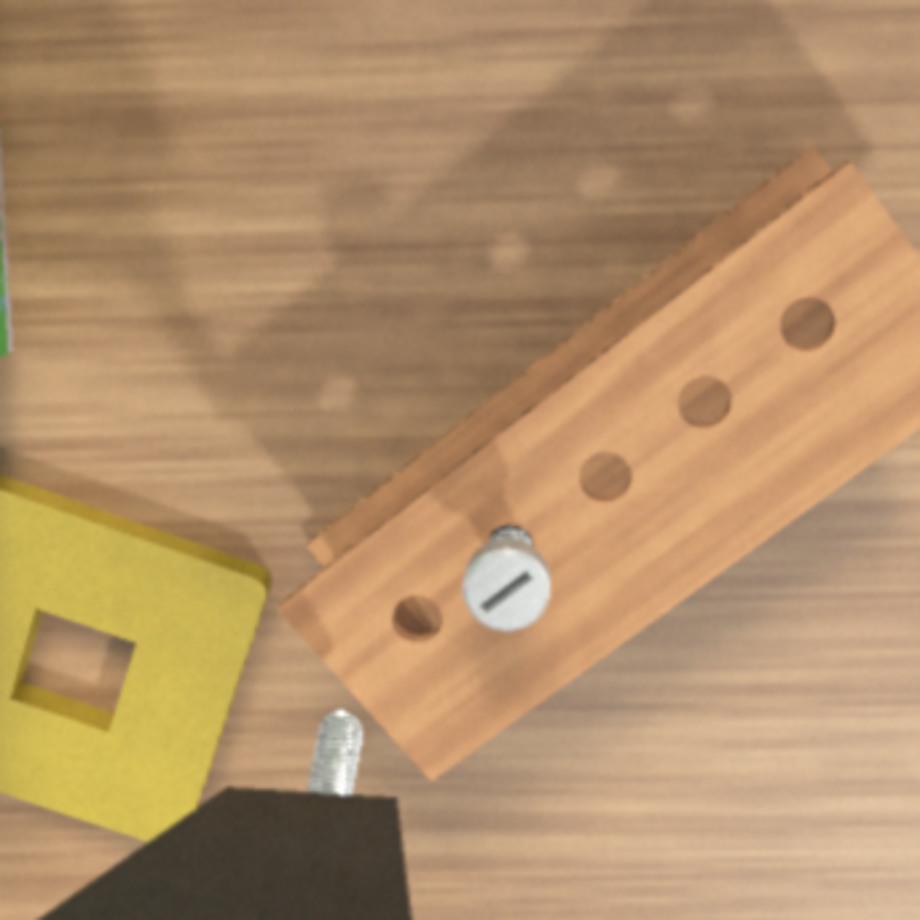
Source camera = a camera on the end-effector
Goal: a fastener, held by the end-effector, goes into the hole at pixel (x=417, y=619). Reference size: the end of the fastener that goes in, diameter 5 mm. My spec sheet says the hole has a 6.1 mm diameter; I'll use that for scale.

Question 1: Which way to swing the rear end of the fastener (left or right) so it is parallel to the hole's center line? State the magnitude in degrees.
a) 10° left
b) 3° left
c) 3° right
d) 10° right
b
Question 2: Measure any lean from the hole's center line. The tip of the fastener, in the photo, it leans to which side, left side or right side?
left
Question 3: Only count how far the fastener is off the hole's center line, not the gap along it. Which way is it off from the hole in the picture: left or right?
Left
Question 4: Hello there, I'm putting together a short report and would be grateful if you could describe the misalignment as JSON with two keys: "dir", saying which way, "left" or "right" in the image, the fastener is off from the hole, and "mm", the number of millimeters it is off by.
{"dir": "left", "mm": 5}
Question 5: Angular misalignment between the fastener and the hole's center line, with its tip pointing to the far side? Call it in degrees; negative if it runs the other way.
-1
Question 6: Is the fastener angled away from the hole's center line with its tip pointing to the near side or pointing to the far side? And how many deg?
1° to the near side
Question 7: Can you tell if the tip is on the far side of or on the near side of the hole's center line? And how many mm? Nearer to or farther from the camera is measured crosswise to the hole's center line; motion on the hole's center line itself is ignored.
12 mm to the far side
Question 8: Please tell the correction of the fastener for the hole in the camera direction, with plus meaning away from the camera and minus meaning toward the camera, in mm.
-12 mm
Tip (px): (340,729)
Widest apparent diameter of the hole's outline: 51 px
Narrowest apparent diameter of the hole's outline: 47 px
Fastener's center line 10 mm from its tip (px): (333,771)
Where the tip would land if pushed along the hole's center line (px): (349,699)
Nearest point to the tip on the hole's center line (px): (411,645)
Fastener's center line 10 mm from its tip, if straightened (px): (329,768)
